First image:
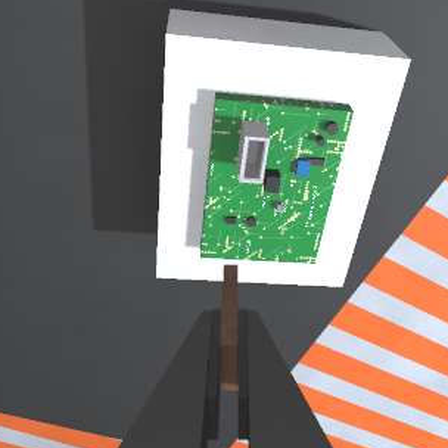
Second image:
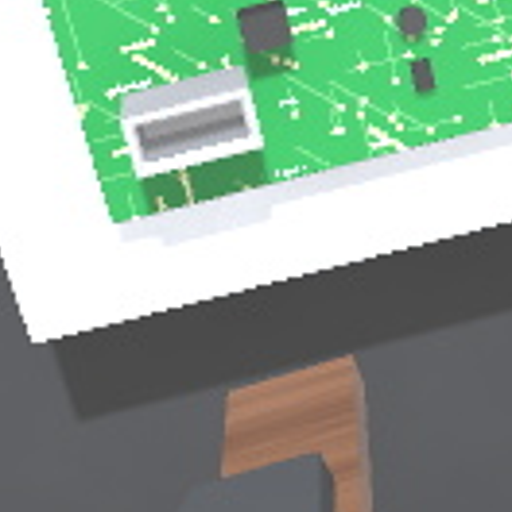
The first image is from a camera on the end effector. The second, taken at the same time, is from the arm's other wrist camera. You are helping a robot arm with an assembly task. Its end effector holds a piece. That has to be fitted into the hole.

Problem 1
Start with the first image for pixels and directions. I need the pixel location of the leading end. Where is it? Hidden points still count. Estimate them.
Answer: [231, 285]
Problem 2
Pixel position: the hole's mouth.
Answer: [254, 160]
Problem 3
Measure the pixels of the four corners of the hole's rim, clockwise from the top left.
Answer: [249, 141], [264, 142], [258, 179], [243, 178]
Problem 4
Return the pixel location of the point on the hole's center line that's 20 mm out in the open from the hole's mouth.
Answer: [258, 184]
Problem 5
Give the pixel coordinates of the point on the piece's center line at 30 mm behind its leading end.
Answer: [229, 346]
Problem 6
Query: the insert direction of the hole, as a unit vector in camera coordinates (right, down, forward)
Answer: [-0.07, -0.58, 0.81]
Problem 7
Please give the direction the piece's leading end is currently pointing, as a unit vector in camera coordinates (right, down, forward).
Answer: [0.00, -0.47, 0.88]
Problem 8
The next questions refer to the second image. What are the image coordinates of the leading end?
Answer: [296, 387]
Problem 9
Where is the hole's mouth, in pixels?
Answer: [192, 133]
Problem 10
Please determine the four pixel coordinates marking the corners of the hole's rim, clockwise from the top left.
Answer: [135, 128], [240, 101], [249, 138], [145, 165]
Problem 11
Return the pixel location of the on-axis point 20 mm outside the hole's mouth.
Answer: [196, 169]
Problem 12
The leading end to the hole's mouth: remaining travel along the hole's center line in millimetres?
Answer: 74.3 mm
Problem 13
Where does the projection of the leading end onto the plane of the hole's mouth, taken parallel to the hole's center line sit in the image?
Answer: [255, 193]
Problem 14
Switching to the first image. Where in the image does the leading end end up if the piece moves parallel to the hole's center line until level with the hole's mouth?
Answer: [222, 173]
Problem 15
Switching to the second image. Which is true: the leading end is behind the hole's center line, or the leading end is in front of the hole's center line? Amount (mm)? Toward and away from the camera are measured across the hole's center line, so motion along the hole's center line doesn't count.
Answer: behind, 12.3 mm
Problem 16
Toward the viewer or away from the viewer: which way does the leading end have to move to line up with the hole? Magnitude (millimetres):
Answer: toward, 12.3 mm
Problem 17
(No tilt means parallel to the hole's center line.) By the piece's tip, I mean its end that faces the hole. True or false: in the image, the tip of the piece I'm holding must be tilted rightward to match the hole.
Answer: False
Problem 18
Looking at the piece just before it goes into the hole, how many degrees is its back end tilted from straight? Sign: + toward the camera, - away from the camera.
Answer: -5°
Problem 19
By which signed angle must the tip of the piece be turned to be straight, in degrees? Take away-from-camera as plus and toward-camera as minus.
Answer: +5°
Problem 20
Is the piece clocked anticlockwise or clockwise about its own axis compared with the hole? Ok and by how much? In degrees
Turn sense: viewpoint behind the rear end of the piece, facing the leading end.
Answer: anticlockwise, 7 degrees
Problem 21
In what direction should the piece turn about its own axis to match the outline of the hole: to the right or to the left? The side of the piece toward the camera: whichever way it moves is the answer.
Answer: right
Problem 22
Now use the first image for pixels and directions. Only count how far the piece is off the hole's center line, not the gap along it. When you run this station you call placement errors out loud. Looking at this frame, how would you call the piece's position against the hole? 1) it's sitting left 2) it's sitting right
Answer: 1
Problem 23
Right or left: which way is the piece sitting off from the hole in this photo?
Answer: left
